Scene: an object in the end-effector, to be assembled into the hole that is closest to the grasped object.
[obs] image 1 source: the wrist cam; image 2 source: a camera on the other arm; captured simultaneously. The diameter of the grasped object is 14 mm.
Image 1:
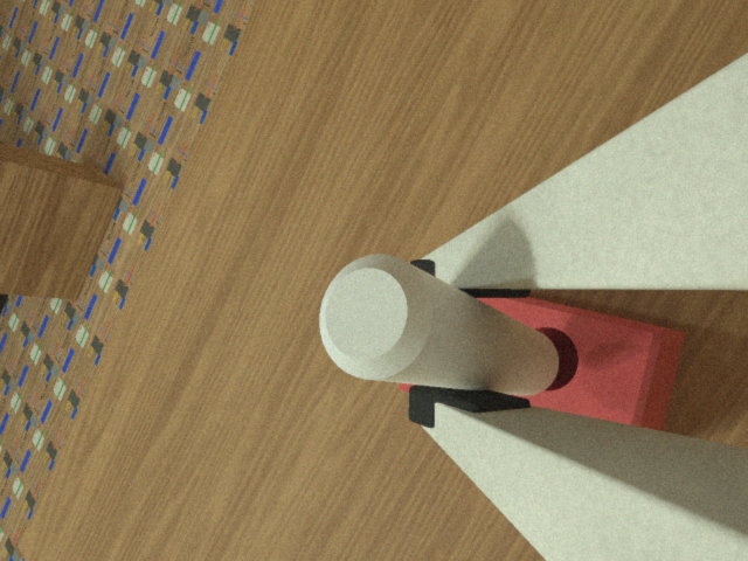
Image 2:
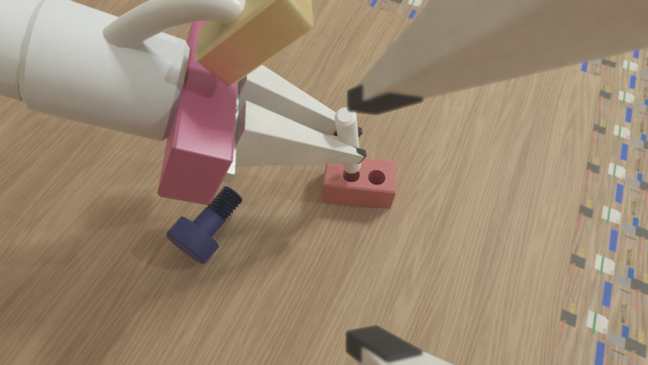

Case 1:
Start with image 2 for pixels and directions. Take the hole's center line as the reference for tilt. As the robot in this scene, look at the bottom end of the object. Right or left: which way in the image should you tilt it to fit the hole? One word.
left
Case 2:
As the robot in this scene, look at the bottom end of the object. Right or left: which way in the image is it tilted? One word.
right
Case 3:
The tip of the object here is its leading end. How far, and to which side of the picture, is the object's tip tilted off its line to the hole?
6.5° to the right
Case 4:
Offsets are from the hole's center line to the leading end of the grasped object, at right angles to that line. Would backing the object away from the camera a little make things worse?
Yes
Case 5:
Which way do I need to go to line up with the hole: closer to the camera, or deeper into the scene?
Closer to the camera.
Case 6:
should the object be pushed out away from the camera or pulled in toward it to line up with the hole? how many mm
pulled in toward the camera, 0.8 mm
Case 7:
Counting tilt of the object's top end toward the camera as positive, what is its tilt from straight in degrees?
6.8°
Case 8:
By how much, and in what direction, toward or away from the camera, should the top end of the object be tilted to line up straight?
6.8° away from the camera
